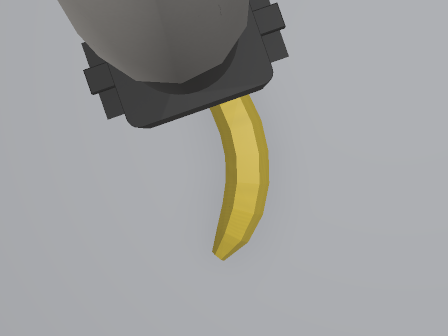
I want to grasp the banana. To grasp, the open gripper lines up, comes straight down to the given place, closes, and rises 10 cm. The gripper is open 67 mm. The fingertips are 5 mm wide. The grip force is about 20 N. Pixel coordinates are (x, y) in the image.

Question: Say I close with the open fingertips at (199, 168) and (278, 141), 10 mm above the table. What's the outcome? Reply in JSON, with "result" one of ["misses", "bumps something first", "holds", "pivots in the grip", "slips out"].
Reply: {"result": "holds"}
